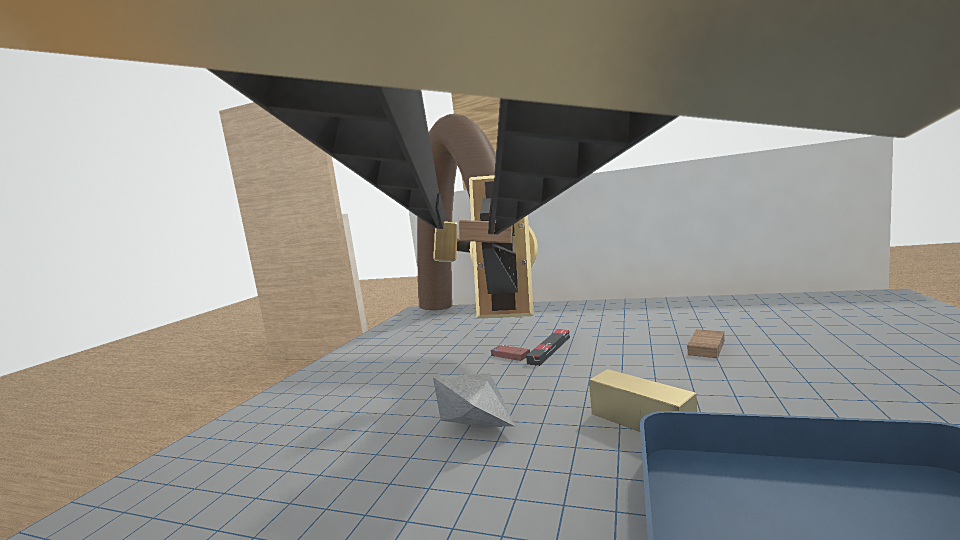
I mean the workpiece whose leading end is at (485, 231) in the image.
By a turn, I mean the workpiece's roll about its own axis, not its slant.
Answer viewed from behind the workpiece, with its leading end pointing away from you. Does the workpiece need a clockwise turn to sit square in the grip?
Yes
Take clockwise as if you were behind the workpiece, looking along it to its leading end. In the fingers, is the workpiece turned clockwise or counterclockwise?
Counterclockwise
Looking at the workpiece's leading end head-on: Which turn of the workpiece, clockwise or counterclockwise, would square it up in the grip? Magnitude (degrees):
Counterclockwise, 6 degrees
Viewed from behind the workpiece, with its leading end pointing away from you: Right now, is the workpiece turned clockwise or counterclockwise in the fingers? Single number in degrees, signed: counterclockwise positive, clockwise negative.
6
